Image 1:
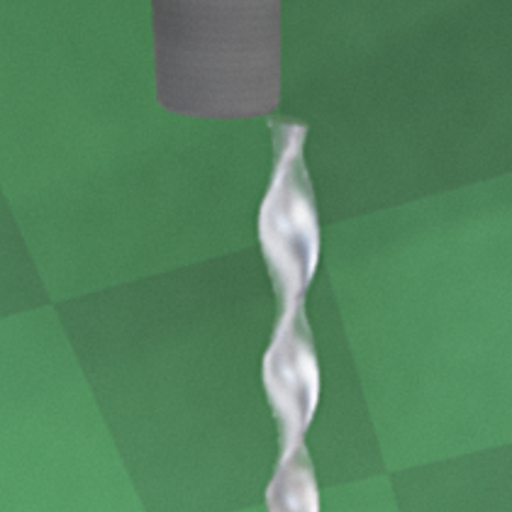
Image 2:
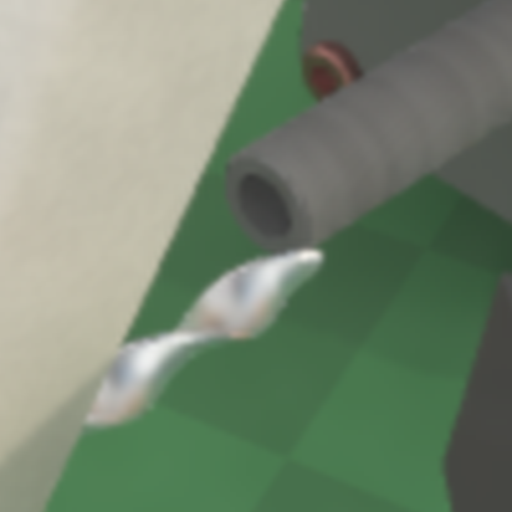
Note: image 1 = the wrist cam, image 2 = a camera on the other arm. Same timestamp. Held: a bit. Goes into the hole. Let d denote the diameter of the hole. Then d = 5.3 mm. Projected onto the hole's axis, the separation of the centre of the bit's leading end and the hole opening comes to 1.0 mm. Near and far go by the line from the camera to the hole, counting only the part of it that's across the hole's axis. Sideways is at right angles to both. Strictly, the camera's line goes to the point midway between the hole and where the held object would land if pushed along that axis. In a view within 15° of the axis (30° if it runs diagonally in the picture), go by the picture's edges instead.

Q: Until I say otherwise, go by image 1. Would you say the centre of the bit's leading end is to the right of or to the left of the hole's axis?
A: Right
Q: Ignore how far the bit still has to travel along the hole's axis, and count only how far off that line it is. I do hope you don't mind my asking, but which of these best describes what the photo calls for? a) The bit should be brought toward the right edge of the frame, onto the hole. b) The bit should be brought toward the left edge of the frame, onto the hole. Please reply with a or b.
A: b
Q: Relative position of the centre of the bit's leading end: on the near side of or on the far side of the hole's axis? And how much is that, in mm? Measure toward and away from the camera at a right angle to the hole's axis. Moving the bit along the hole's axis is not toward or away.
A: 1.2 mm to the far side
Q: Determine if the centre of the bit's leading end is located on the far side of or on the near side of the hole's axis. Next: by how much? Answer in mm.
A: 1.2 mm to the far side
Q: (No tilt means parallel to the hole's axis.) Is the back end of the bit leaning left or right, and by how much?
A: Right, 2°
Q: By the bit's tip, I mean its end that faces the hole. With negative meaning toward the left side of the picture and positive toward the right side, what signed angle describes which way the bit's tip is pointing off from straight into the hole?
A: -2°
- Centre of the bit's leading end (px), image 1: [287, 120]
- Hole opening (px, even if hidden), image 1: [218, 106]
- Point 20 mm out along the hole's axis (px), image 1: [222, 371]
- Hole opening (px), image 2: [263, 207]
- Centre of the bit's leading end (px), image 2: [302, 264]
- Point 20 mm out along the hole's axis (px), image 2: [54, 338]
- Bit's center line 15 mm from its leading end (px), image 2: [151, 367]
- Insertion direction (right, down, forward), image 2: [0.79, -0.44, 0.42]
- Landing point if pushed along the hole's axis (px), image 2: [312, 257]
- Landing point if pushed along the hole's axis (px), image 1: [287, 105]
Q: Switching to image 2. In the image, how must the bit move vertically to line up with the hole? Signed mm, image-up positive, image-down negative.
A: +4.9 mm
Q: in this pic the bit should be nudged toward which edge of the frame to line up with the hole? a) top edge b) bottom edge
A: a
